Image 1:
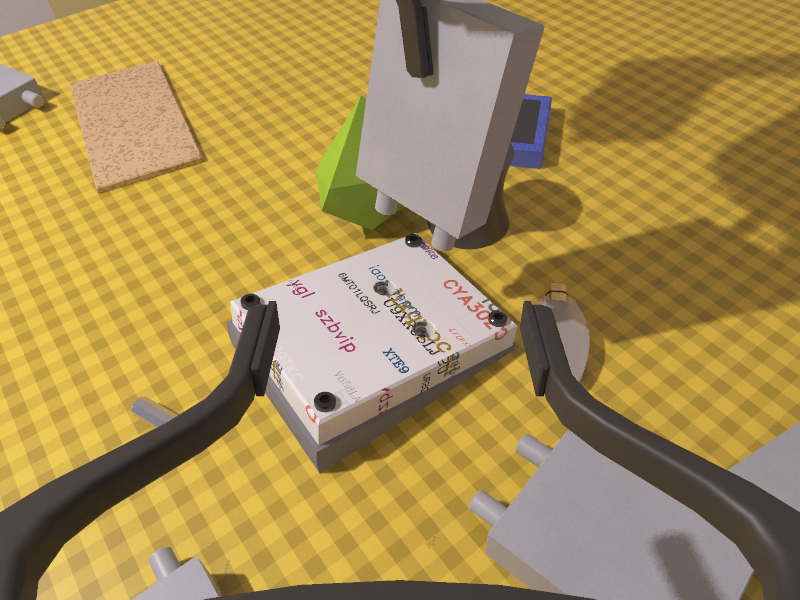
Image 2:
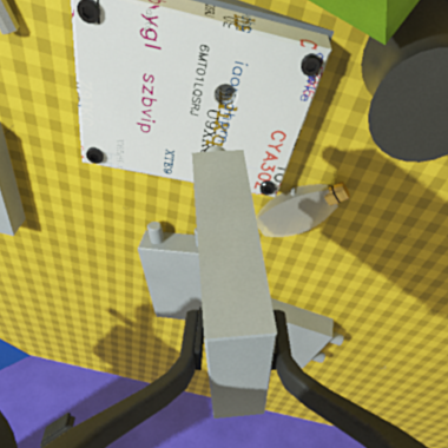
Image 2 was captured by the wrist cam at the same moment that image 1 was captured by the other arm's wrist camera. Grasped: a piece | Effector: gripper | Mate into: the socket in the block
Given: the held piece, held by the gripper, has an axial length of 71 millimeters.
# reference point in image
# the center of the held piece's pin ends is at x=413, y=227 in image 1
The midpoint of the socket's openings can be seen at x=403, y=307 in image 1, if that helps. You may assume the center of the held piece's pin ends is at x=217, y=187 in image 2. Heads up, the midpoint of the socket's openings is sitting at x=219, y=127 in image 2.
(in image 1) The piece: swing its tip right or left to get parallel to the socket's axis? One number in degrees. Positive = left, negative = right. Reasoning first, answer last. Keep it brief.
Tip at x=413, y=227
50 mm back along its center line: x=444, y=80
If it were straight, that would be at x=430, y=83
The difference has a component of 14.0 px right
At about 3.58 px/mm, that's 14.0 / 3.58 = 3.9 mm
Its rear end leans asin(3.9 / 50) = 4° that way, so its tip points left
Final answer: -4

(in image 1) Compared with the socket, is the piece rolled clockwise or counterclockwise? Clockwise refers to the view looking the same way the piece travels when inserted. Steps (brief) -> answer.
Across its tip, its midline runs from x=378, y=205 to x=450, y=251
Matched to the socket, that would run from x=385, y=203 to x=442, y=254
So it's rolled about 13° counterclockwise
Final answer: Counterclockwise

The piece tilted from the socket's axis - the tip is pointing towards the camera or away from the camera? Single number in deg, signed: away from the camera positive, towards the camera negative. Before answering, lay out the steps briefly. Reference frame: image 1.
If it were straight, the piece would be seen about 53° from end-on
It's seen about 57° from end-on
Its rear end leans 57 - 53 = 4° away from the camera, so its tip points towards the camera
Final answer: -4
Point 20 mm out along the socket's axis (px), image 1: x=408, y=266
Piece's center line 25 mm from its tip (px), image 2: x=223, y=241
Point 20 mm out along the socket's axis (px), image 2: x=218, y=158
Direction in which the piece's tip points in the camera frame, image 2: [-0.10, -0.82, 0.57]
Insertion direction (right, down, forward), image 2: [0.00, -0.81, 0.59]
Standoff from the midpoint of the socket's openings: 36.3 mm
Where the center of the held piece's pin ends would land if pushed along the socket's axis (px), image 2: x=219, y=126
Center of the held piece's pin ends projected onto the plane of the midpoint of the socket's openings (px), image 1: x=403, y=306
